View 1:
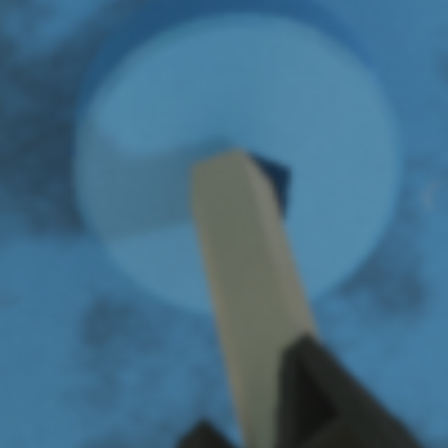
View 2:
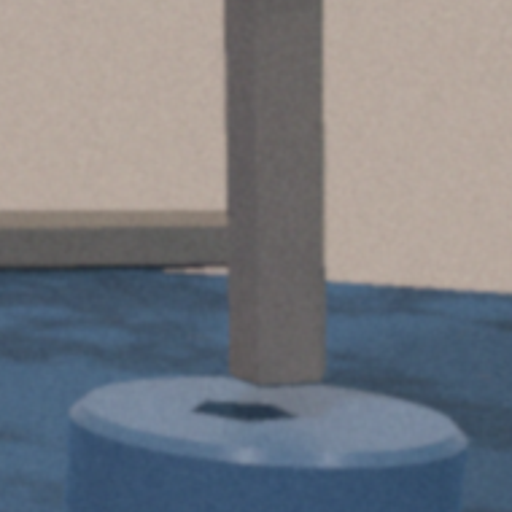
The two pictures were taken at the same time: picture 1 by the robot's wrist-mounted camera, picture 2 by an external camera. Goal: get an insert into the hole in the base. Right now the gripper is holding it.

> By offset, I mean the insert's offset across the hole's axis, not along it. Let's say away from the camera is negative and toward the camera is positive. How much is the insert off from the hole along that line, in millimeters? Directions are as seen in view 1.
+3 mm

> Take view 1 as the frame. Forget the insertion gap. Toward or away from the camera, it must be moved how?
Away from the camera

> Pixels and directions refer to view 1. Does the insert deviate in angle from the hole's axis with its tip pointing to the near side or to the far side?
near side

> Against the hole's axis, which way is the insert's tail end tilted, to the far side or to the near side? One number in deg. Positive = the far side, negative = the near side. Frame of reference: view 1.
4.6

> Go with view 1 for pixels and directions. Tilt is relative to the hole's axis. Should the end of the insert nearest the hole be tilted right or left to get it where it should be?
right

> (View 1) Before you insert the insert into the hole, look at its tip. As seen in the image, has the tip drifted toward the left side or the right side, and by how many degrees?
The left side, 2.5 degrees
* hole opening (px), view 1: (250, 191)
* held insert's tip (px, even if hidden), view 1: (226, 183)
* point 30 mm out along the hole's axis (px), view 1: (273, 309)
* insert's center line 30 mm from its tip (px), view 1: (262, 321)
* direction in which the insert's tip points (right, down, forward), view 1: [-0.13, -0.38, 0.92]
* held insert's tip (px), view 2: (281, 379)
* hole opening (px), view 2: (243, 411)
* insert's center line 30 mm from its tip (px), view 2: (277, 70)
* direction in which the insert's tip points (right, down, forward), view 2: [0.03, 0.97, 0.22]
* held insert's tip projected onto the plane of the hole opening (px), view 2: (278, 410)
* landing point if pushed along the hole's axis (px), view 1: (224, 173)

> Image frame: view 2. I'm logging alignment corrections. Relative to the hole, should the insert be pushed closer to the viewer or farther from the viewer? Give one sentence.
It should be pushed closer to the viewer.

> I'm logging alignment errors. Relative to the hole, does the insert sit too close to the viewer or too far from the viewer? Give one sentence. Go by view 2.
It sits too far from the viewer.
